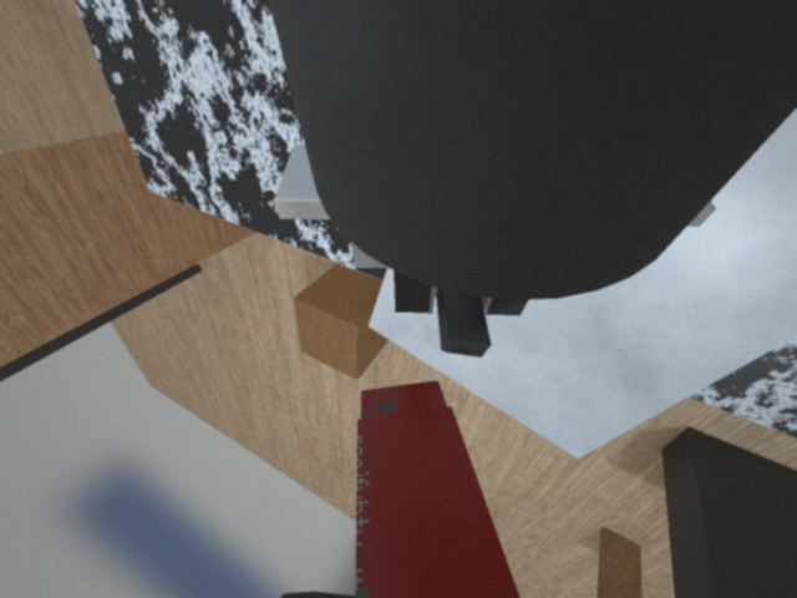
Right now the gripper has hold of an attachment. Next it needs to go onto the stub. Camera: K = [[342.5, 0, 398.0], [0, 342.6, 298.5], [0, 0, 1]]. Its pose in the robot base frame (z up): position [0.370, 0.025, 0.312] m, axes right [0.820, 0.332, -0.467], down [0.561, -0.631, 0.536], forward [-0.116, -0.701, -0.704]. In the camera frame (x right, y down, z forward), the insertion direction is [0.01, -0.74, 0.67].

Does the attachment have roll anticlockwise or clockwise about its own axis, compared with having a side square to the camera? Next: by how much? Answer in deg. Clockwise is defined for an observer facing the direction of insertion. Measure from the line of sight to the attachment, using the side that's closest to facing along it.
Clockwise, 3°
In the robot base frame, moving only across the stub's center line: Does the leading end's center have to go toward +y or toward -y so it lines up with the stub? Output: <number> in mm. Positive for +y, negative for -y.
+14.3
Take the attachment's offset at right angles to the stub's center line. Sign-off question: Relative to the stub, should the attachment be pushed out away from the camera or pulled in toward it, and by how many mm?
In toward the camera, 5.7 mm
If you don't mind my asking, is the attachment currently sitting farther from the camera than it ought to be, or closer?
farther
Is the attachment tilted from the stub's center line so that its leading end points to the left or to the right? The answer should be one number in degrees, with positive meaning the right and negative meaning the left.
-9
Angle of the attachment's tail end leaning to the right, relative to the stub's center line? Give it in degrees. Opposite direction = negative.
+9
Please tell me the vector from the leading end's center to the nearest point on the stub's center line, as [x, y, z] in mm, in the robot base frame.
[14.4, 14.3, -8.1]
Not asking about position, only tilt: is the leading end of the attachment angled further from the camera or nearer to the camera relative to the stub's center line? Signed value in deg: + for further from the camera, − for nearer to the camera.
+24
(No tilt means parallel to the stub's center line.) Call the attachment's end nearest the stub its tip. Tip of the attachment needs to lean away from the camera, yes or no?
No
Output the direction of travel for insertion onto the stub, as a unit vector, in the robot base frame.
[-0.49, 0.00, -0.87]
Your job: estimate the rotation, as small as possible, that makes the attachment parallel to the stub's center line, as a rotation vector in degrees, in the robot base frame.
[22, 2, -12]
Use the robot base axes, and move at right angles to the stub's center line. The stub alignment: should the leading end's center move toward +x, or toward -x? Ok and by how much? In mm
+x, 14.4 mm
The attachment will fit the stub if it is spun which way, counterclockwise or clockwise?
clockwise
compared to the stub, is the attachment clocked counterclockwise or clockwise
counterclockwise
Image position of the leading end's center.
(402, 405)
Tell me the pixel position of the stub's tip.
(466, 352)
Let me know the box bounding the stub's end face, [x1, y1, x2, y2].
[448, 346, 485, 357]
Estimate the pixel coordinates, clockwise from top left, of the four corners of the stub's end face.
(452, 346), (485, 351), (480, 357), (448, 353)
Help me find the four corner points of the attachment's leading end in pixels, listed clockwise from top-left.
(360, 389), (439, 379), (441, 421), (366, 431)
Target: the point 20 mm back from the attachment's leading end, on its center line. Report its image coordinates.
(410, 459)
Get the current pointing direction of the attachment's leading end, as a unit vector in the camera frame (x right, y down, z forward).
[-0.10, -0.39, 0.91]
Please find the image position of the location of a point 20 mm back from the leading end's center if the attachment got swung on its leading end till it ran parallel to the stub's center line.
(402, 477)
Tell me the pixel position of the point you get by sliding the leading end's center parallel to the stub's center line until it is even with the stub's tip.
(402, 365)
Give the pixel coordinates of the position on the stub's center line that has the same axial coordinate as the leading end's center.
(472, 394)
